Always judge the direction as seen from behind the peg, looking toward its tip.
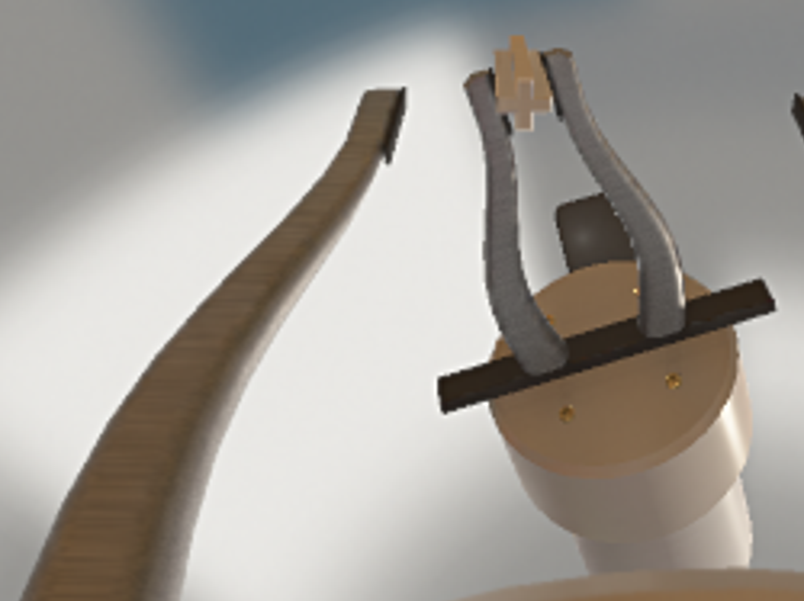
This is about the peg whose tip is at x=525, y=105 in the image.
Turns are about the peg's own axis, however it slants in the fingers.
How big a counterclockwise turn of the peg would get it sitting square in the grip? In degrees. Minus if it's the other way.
-18

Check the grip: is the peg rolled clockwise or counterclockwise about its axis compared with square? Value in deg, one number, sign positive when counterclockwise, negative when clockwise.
18
